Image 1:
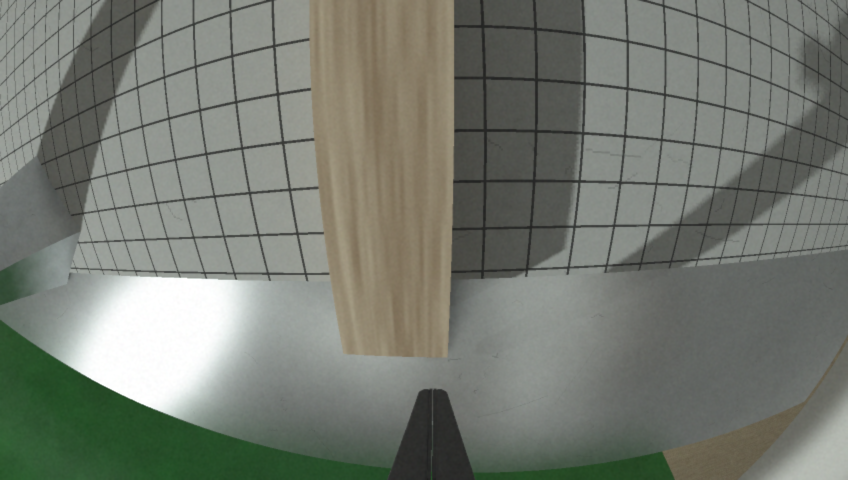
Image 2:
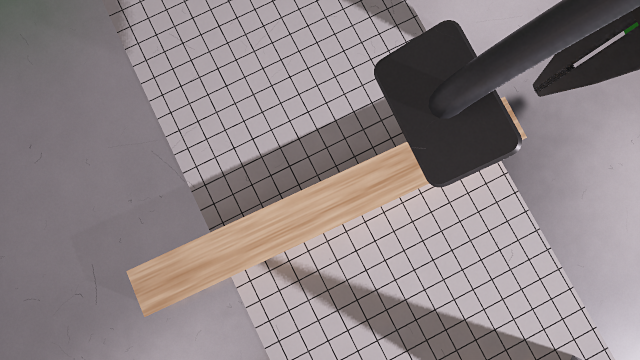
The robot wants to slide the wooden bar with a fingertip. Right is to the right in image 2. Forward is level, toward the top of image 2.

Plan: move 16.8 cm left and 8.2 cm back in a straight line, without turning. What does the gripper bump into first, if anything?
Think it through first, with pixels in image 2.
Path of the gripper's tip: (537, 89) to (301, 204)
Height above the table: 1.0 cm to 1.0 cm
After 2.8 cm, a finger hits the wooden bar at (504, 96).
Answer: The wooden bar
